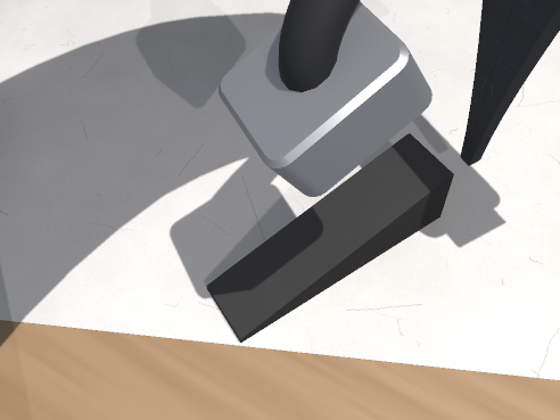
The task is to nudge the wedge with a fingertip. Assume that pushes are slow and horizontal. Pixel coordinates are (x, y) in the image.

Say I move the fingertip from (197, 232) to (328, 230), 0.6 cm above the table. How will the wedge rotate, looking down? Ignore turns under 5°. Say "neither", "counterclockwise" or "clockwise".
counterclockwise
